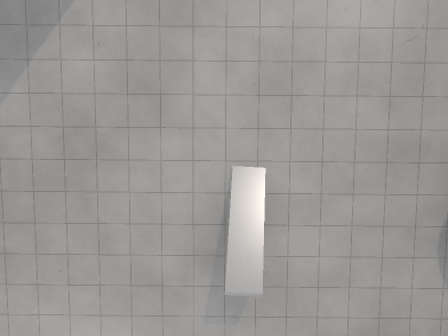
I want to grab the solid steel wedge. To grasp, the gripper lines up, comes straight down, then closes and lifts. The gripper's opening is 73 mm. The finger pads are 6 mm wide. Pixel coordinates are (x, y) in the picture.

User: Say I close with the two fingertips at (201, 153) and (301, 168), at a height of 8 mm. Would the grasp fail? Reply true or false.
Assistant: true
